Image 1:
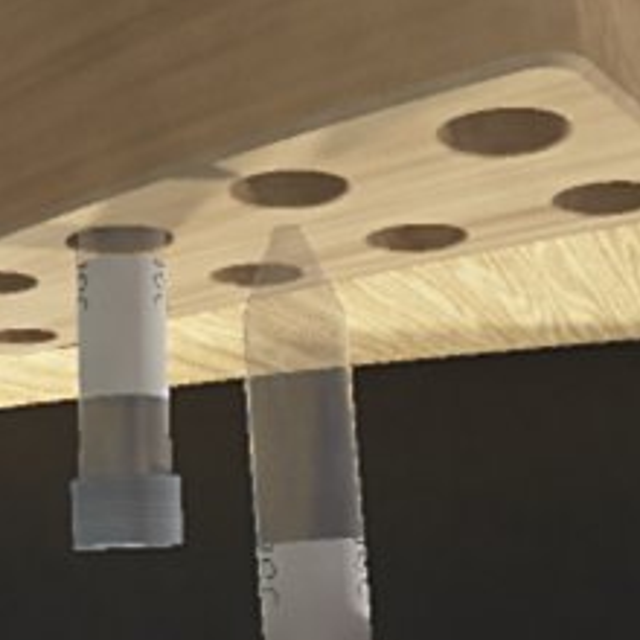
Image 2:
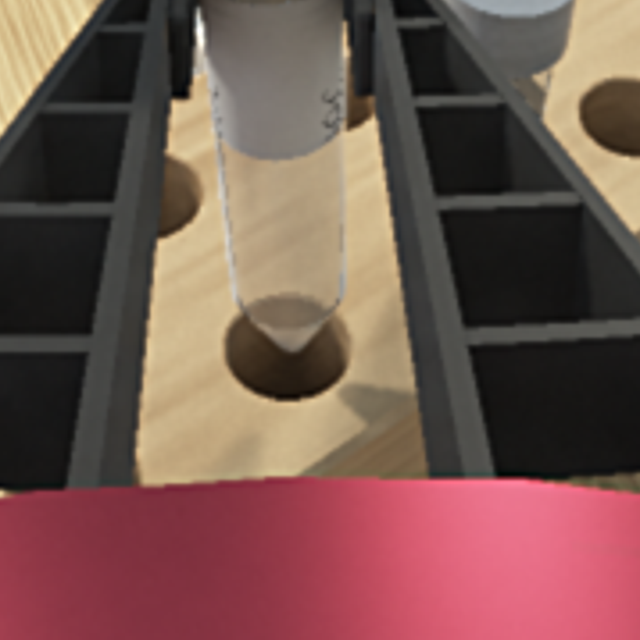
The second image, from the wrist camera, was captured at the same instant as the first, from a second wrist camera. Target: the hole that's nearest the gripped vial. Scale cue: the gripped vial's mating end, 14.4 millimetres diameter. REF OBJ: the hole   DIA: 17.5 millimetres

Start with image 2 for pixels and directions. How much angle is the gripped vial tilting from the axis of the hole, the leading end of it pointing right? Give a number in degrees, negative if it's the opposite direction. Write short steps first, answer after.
Leading end at (292, 340)
50 mm back along its center line: (275, 73)
If it were straight, that would be at (290, 73)
The difference has a component of 14.9 px left
At about 9.49 px/mm, that's 14.9 / 9.49 = 1.6 mm
Its rear end leans asin(1.6 / 50) = 2° that way, so its leading end points right
Final answer: 2
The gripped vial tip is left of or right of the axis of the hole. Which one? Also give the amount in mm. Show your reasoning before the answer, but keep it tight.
Leading end at (292, 340), hole at (288, 346)
Gap along the axis ≈ 6.5 mm
Pushed straight in, it lands at (292, 366)
Its miss has a component of 3.7 px right
Scale that way ≈ 7.38 px/mm
Offset = 3.7 / 7.38 = 0.5 mm
Final answer: 0.5 mm right
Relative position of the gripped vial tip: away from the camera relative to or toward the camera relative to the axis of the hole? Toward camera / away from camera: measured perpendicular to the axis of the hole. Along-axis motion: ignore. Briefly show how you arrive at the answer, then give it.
Image 2: leading end at (292, 340), hole at (288, 346)
Image 1: leading end at (286, 227), hole at (288, 190)
Let g be the gap along the axis, d the offset away from image 2's camera, and s the offset to the right in image 2
s ≈ 0.5 mm
In image 2 it looks 0.9 mm out along the axis: 0.56 g + 0.83 d = 0.9
In image 1 it looks 5.1 mm out along the axis: 0.95 g + 0.32 d = 5.1
Solving: g = 6.5 mm, d = -3.3 mm
Final answer: Toward
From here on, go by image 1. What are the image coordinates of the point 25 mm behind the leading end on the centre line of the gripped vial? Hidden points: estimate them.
(299, 402)
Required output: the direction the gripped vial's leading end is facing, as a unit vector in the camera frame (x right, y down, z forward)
[-0.08, -1.00, 0.03]
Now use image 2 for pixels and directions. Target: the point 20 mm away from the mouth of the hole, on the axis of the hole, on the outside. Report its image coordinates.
(287, 259)
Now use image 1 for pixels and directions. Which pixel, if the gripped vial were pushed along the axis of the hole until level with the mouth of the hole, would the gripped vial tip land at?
(285, 183)
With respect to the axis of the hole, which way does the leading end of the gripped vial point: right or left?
Left
